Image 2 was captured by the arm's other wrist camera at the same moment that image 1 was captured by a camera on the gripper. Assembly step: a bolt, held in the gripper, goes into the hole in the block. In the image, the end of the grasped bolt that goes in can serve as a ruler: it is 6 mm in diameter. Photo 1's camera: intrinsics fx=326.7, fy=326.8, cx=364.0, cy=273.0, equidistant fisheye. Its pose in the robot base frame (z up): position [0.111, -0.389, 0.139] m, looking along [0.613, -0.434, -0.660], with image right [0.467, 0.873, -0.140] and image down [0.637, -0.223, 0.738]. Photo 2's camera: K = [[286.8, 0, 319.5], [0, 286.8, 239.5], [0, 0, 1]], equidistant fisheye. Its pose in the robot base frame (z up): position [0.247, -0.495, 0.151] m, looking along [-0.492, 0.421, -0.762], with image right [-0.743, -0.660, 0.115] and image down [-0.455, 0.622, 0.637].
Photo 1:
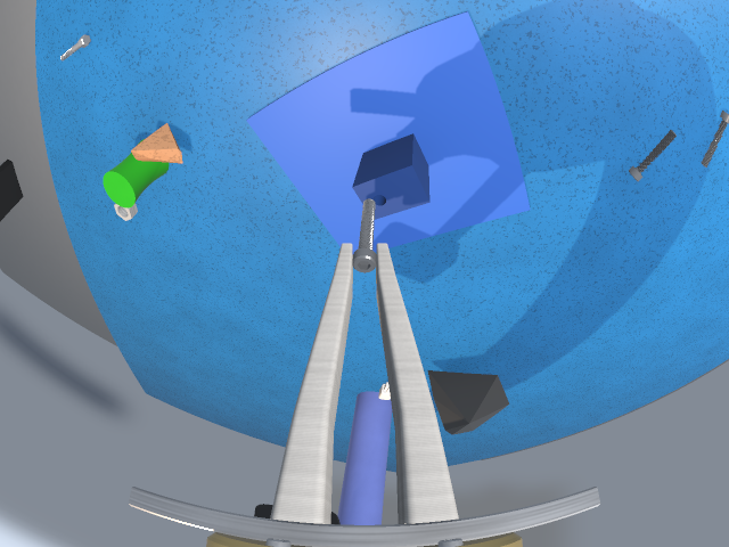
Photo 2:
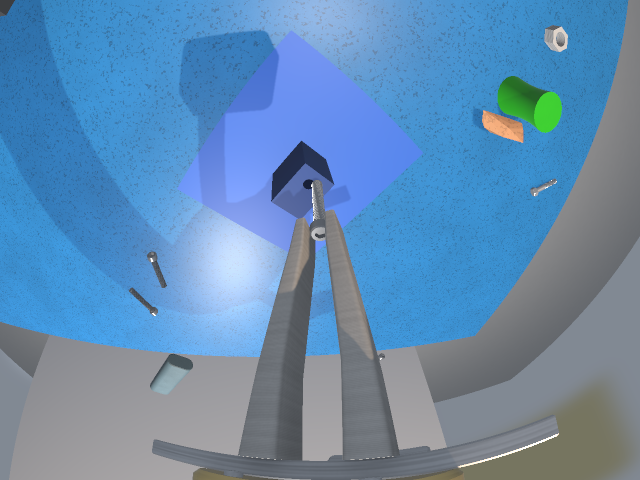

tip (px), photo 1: (369, 203)
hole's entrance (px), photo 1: (379, 200)
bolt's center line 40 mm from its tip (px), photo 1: (364, 262)
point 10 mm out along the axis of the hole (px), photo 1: (377, 212)
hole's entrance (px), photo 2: (308, 184)
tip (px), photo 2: (316, 184)
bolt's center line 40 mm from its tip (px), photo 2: (320, 231)
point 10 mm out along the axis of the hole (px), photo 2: (310, 193)
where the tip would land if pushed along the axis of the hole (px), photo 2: (316, 181)
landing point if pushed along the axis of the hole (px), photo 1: (370, 199)

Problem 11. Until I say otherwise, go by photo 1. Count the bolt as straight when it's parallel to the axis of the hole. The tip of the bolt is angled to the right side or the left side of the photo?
It is angled to the left side.

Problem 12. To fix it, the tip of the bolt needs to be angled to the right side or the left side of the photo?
It needs to be angled to the right side.

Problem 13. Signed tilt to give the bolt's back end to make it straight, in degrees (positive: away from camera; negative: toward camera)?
+2°

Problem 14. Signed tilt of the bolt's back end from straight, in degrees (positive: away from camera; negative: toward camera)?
-2°
